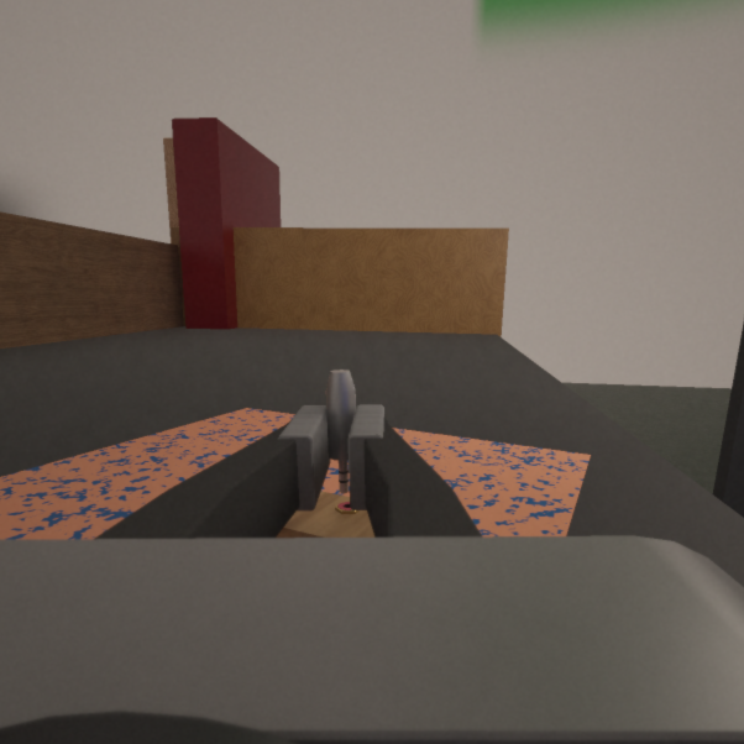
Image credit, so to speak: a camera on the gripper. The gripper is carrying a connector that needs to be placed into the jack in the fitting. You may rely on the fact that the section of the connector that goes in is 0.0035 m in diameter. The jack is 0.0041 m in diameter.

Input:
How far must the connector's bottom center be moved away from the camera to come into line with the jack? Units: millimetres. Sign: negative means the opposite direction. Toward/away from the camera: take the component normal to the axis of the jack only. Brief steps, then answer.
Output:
Bottom at (344, 492), jack at (348, 506)
Gap along the axis ≈ 8.1 mm
Pushed straight in, it lands at (344, 512)
Its miss has a component of 6.6 px nearer to the camera
Scale that way ≈ 1.07 px/mm
Offset = 6.6 / 1.07 = 6.2 mm
Final answer: 6.2
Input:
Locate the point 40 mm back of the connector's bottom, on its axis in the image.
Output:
(340, 385)
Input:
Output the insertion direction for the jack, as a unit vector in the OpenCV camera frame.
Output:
[-0.02, 0.97, 0.24]
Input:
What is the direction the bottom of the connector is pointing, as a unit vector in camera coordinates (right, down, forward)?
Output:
[0.02, 0.97, 0.24]
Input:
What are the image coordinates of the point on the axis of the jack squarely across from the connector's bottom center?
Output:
(348, 486)
